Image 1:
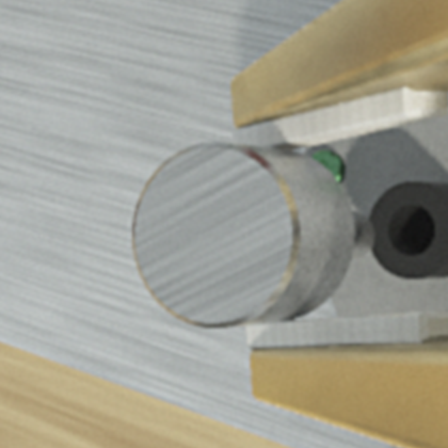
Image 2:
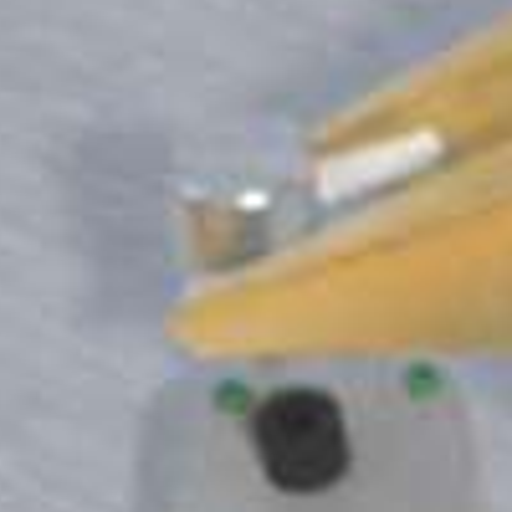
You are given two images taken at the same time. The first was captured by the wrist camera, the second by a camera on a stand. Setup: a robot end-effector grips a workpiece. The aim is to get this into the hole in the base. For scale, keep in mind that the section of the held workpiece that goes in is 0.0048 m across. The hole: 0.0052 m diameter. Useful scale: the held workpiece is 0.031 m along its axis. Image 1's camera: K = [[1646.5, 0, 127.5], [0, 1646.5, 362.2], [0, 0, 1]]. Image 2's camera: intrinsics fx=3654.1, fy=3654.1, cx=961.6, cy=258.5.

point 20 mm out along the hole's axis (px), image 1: [317, 229]
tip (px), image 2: [263, 360]
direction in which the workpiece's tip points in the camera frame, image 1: [0.48, -0.07, 0.87]
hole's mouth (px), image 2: [297, 417]
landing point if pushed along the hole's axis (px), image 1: [390, 235]
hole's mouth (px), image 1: [411, 230]

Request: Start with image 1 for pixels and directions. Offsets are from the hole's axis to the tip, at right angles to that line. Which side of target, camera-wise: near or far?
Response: Far.

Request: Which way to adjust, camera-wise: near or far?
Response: Near.
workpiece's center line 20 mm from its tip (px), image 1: [267, 235]
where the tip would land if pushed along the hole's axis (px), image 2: [276, 416]
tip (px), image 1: [351, 235]
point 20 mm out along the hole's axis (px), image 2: [267, 286]

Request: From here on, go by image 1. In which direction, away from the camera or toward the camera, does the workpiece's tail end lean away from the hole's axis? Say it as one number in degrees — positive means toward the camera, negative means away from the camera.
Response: +6

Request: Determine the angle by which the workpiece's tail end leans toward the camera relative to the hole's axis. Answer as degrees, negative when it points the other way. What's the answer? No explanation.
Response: +6
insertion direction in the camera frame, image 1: [0.57, -0.06, 0.82]
